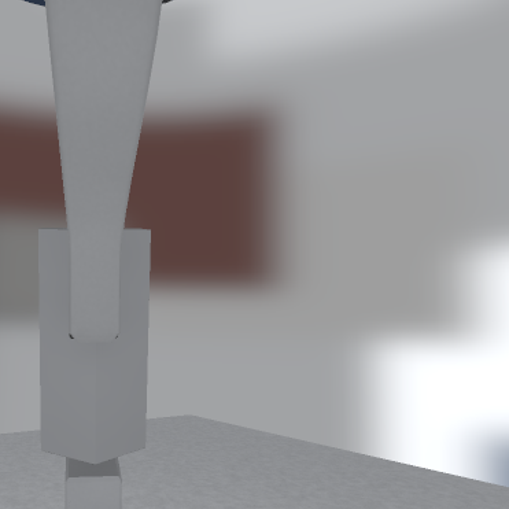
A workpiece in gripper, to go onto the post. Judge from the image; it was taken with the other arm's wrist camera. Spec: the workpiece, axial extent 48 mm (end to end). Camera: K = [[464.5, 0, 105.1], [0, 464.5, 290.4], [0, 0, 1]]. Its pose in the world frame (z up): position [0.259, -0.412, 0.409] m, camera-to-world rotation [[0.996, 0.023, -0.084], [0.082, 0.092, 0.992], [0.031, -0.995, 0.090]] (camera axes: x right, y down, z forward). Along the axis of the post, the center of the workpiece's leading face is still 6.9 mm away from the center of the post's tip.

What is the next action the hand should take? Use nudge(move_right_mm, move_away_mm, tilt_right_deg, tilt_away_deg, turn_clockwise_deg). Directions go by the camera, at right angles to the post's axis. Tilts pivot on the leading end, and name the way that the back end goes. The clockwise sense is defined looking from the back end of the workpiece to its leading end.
nudge(0.1, -0.1, 0, 0, 0)
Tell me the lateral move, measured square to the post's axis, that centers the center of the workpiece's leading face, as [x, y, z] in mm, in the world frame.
[0.1, -0.1, 0.0]
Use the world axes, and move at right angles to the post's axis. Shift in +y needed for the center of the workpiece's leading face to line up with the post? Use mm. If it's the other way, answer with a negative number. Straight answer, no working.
-0.1
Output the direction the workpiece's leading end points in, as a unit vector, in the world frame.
[0.00, 0.24, -0.97]
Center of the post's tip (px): (92, 463)
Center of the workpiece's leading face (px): (92, 436)
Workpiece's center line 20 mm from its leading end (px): (92, 353)
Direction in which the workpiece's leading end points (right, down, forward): [-0.01, 0.99, 0.15]
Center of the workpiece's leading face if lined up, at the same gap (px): (92, 436)
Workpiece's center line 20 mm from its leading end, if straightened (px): (92, 353)
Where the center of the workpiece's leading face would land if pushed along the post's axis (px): (92, 463)
